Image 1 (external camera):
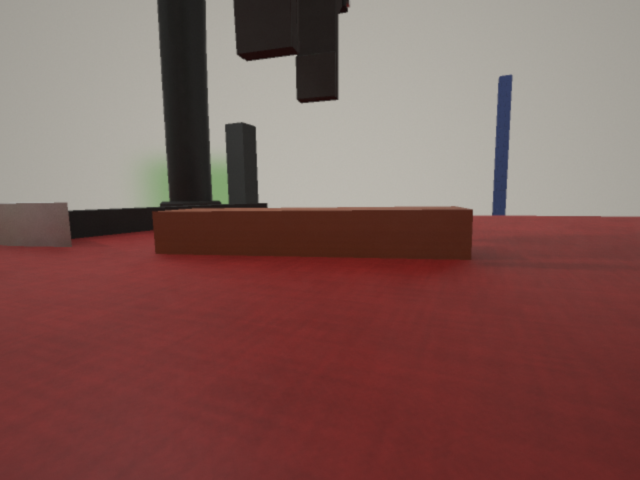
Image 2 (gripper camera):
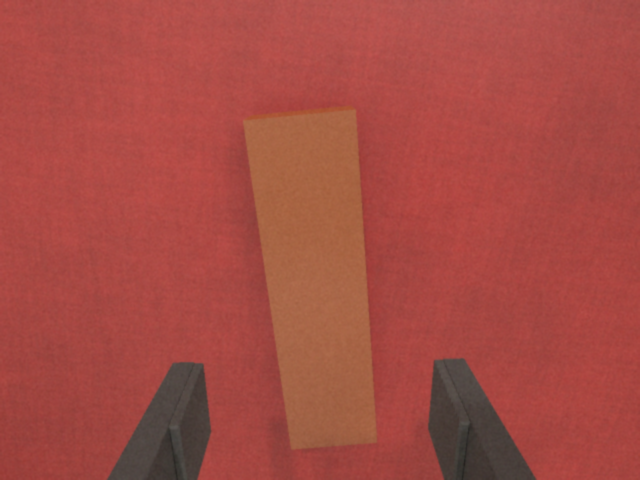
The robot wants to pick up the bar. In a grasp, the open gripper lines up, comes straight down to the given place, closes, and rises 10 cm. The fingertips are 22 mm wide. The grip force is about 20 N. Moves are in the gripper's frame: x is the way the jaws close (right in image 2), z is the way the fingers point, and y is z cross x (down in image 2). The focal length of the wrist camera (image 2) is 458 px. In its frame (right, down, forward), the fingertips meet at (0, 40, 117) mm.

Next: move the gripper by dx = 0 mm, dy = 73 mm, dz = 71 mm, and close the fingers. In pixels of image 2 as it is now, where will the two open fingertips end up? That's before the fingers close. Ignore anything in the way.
(257, 425) and (382, 423)

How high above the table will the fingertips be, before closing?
6 mm

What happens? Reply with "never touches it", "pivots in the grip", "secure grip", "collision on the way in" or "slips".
secure grip
